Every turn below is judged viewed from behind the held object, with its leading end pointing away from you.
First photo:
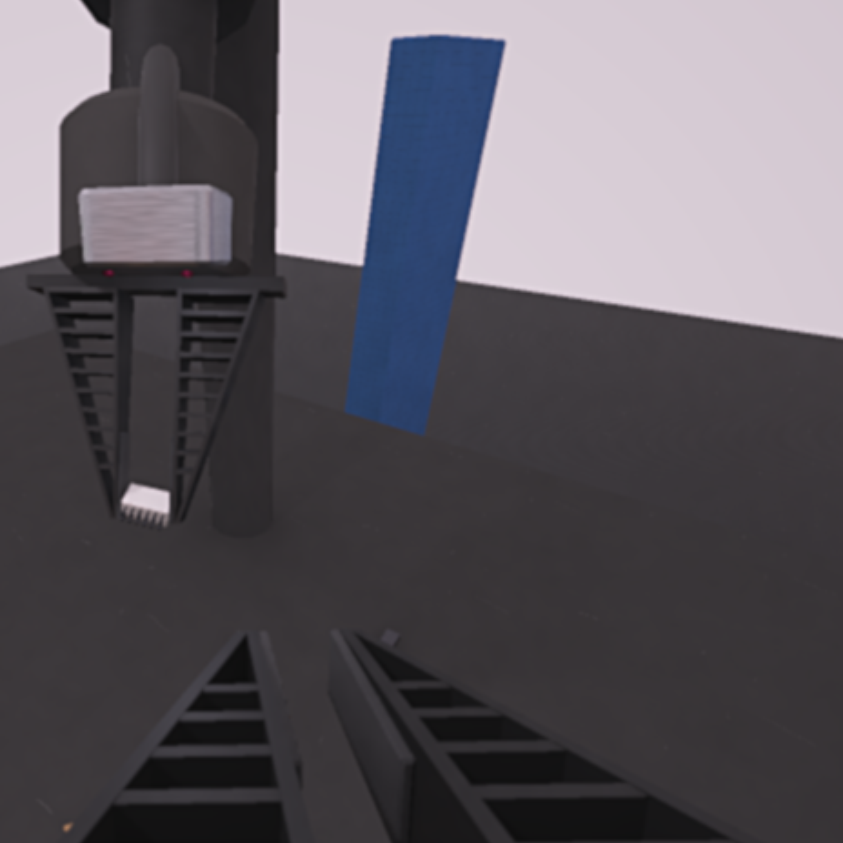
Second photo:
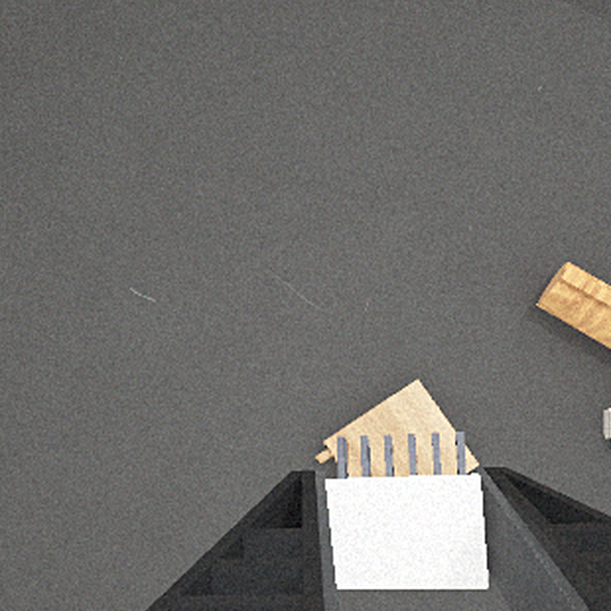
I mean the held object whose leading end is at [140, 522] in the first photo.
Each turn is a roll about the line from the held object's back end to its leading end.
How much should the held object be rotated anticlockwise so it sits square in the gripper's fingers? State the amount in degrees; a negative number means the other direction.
-10
